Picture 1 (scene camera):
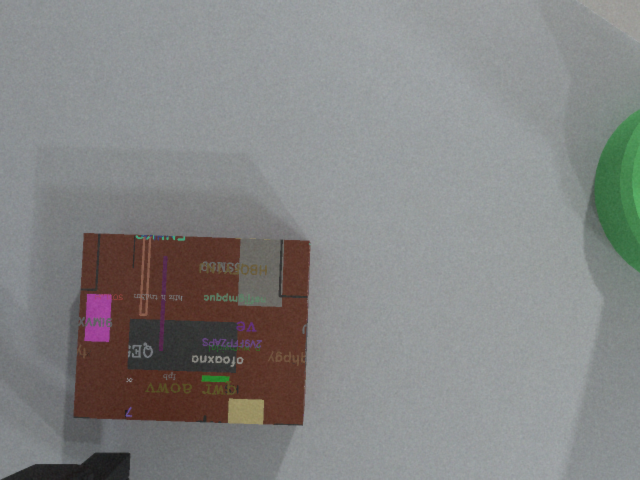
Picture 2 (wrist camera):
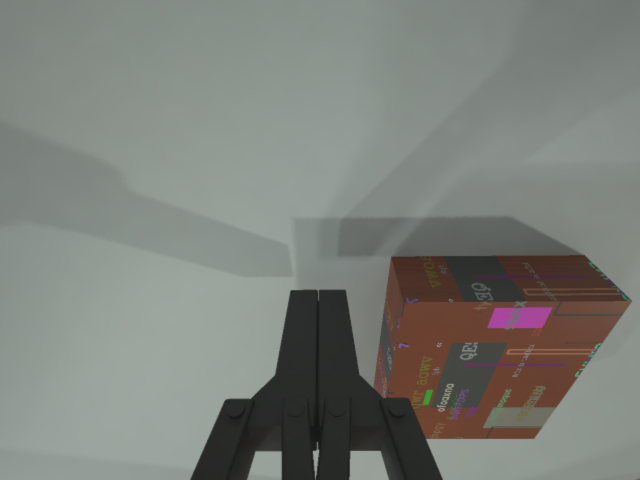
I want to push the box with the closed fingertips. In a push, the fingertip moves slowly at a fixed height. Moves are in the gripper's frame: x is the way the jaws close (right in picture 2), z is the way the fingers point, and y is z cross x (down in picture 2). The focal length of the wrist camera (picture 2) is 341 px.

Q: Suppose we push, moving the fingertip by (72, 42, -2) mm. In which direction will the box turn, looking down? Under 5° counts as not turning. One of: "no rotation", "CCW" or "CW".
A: no rotation

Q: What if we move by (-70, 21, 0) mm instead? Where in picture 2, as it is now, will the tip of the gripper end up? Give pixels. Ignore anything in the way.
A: (147, 340)

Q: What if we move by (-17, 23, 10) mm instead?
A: (280, 323)

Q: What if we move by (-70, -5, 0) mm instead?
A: (124, 296)

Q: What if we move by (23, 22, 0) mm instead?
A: (376, 340)

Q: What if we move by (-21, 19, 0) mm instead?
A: (268, 336)

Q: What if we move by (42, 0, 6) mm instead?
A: (428, 291)
